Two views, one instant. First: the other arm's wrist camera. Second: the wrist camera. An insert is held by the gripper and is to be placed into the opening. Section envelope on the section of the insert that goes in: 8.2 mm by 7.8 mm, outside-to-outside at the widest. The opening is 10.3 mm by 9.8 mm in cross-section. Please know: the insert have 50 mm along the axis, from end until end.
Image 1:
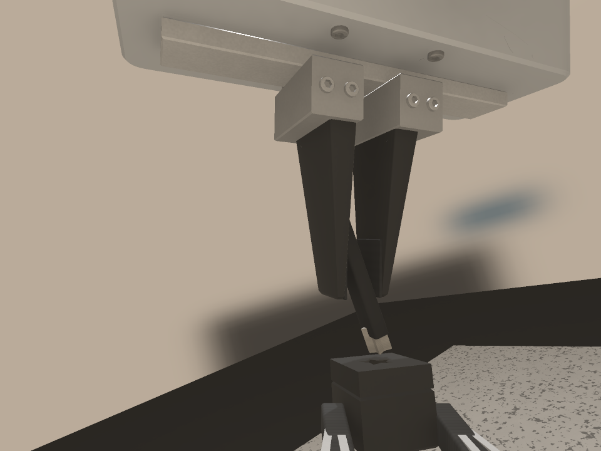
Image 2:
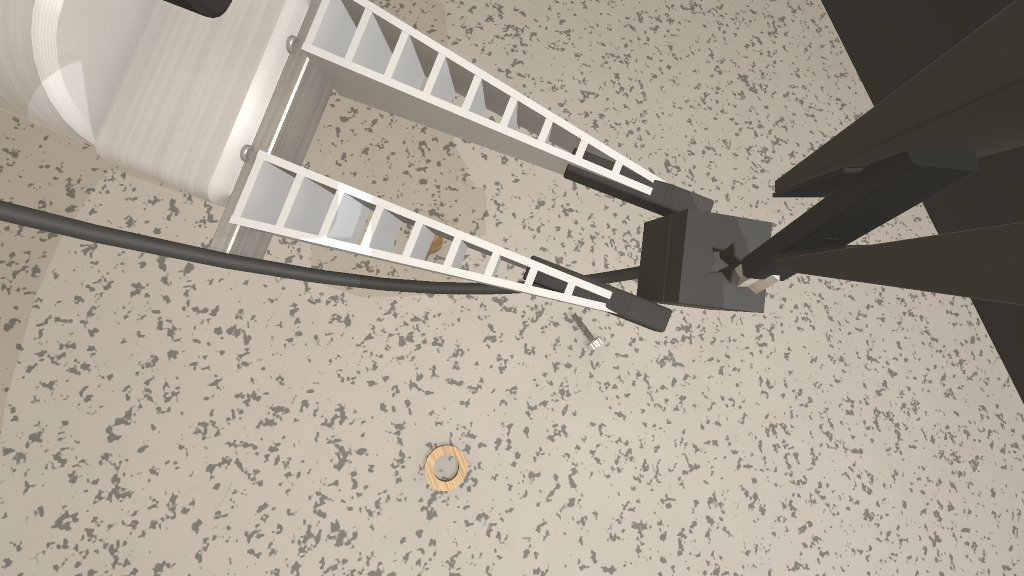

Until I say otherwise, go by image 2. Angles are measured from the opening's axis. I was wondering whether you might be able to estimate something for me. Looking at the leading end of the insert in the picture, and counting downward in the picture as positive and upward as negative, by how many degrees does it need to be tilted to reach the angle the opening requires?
-21°
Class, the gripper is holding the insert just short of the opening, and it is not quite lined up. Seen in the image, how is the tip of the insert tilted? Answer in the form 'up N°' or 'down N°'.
down 21°
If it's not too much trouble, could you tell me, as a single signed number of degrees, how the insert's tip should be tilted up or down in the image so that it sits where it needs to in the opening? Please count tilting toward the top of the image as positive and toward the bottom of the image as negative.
+21°
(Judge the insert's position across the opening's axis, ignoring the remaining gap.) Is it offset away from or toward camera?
Away
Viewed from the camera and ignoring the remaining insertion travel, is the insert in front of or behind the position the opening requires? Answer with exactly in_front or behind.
behind
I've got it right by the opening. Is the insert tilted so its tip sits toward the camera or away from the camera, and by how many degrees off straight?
Tip away from the camera, 5°
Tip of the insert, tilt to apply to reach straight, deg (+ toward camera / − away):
5°
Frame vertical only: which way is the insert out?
Toward the bottom
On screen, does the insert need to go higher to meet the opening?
Yes
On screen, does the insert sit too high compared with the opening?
No
